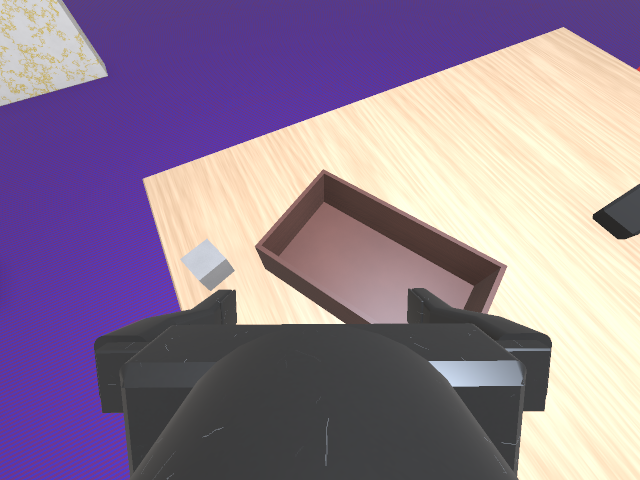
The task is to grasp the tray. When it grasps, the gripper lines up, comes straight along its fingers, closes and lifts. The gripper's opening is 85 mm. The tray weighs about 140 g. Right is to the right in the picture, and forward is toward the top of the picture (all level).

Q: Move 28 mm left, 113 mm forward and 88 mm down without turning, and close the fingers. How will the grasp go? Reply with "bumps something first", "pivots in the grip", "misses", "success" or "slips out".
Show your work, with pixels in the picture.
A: Open fingertips: (246, 212) and (336, 211)
Their height above the table: 36 mm
Way in: clear.
The fingers overlap it by 22 mm from their tips.
Width at the pads: 21 mm
Once gripped, the pads press on it head-on.
Weight: about 140 g
Center of mass: (372, 270)
The pads can hold that.
Answer: success

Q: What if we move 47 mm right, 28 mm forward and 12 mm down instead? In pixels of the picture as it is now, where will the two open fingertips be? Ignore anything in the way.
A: (330, 262) and (477, 261)

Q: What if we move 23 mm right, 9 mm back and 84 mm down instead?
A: (296, 347) and (411, 346)

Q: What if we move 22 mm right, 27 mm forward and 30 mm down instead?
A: (289, 276) and (423, 275)

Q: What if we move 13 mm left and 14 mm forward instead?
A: (214, 280) and (378, 279)

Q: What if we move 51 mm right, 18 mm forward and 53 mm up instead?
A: (343, 219) and (577, 217)

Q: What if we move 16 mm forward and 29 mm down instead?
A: (252, 291) and (391, 290)

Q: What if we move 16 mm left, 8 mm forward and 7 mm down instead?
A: (211, 294) and (371, 293)
